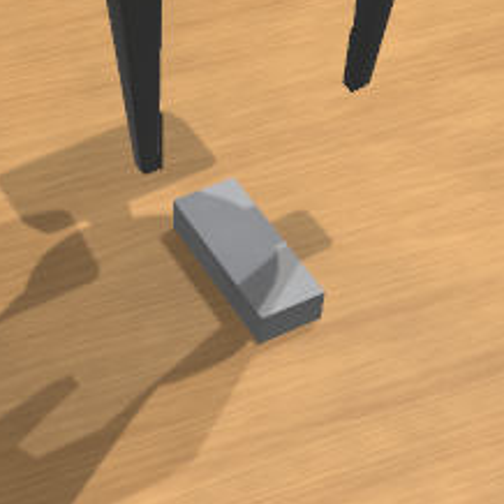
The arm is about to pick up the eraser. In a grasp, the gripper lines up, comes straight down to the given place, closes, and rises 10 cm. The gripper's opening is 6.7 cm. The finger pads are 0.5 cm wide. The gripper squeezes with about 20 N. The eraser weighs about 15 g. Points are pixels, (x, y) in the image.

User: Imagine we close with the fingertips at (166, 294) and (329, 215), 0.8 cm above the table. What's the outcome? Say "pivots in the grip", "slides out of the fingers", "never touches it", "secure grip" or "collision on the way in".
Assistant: secure grip
